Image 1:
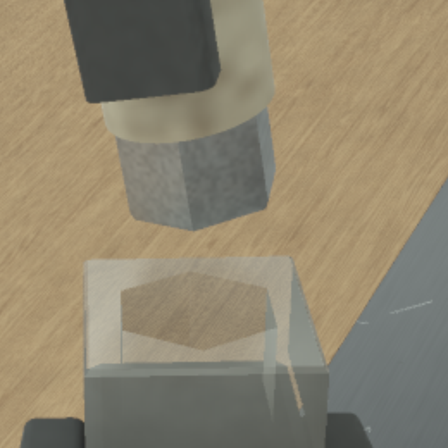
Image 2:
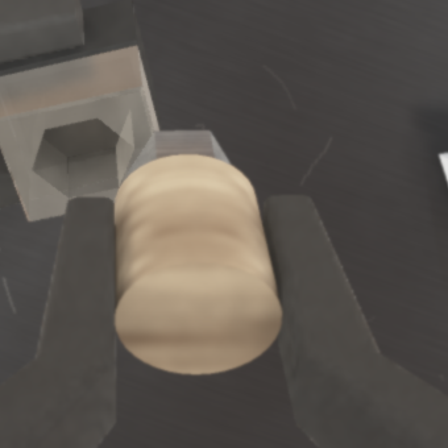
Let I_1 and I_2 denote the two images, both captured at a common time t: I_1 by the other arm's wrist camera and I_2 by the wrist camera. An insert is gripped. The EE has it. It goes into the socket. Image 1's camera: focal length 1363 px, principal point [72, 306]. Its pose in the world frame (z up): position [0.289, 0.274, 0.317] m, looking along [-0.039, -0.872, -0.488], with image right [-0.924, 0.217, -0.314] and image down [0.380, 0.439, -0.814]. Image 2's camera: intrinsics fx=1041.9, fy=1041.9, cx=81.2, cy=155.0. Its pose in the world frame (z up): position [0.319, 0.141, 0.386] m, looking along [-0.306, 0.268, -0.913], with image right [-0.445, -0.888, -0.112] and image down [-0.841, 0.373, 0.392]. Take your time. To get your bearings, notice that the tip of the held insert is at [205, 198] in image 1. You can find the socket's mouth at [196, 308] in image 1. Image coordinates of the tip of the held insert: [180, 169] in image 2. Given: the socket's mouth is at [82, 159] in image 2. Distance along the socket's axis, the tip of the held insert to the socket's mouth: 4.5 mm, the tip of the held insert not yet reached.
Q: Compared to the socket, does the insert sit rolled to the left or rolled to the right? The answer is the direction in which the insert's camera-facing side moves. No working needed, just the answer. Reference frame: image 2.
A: right
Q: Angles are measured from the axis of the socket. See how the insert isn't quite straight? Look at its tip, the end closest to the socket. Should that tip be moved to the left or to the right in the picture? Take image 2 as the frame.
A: Left
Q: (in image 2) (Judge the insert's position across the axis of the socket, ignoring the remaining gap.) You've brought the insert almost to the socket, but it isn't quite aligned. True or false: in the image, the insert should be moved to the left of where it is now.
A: True
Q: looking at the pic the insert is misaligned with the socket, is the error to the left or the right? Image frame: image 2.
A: to the right
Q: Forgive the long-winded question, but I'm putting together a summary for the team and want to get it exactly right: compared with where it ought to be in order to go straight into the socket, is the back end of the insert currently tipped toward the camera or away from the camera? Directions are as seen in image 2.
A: Toward
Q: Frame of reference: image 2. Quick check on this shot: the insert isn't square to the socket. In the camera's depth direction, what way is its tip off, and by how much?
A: Away from the camera, 10°
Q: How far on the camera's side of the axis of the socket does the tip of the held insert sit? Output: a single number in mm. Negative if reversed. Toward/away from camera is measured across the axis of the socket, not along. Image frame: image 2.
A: +0.2
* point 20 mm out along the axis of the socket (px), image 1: [200, 72]
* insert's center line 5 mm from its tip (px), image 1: [196, 146]
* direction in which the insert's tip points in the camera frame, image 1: [0.19, 0.87, 0.45]
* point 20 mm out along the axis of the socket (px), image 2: [87, 264]
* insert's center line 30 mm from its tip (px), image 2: [197, 312]
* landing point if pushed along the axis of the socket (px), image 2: [177, 148]
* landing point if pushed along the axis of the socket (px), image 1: [204, 244]
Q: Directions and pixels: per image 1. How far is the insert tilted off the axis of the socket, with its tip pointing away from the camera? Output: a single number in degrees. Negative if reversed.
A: +1
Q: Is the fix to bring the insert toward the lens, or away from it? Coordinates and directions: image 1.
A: Toward the lens, 12.8 mm.
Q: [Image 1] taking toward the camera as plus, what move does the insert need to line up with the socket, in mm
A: +12.8 mm
